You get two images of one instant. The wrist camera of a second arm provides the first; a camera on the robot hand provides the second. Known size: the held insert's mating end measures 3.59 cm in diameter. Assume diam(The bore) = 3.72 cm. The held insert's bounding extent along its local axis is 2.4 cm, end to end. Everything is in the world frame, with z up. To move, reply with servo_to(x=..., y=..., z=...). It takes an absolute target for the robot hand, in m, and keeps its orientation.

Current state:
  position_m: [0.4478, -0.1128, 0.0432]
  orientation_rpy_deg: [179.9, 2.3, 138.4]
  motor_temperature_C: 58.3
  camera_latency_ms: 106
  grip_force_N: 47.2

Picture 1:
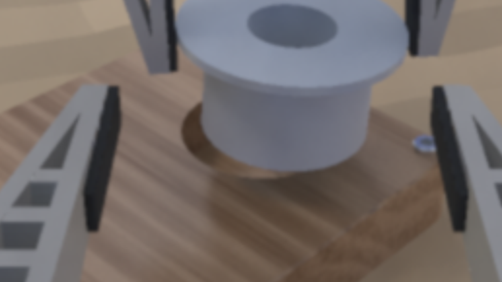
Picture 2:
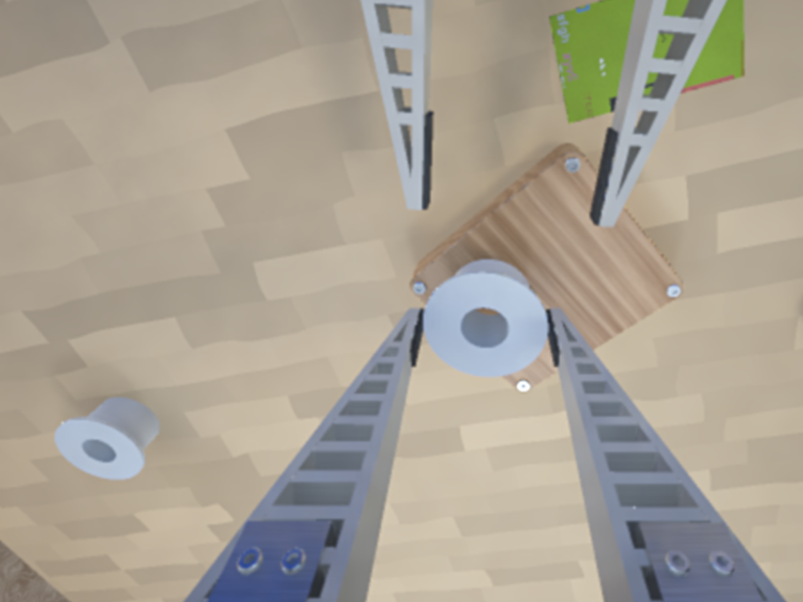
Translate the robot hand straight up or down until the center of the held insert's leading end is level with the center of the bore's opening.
servo_to(x=0.4478, y=-0.1128, z=0.0338)
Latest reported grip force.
47.2 N
